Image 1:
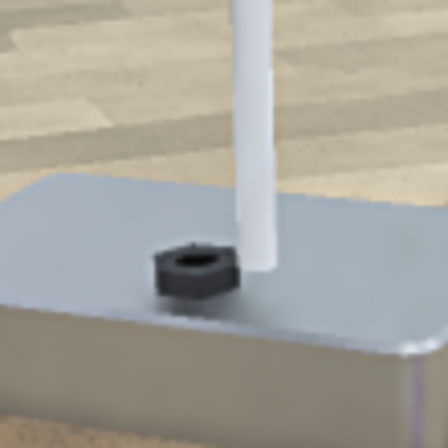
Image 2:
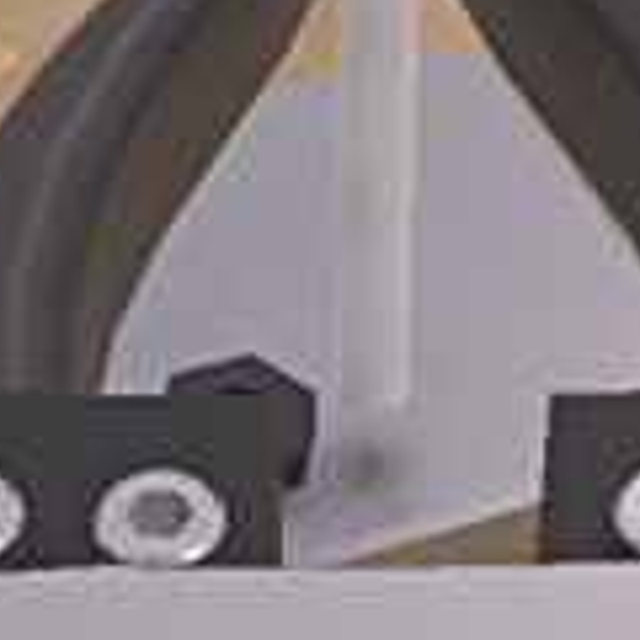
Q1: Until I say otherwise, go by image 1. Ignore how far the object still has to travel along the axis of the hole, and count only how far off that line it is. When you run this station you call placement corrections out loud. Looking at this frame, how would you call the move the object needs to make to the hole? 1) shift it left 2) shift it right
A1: 1
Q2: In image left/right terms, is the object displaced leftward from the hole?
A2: No
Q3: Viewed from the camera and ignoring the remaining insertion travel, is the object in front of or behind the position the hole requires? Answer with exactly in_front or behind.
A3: in_front
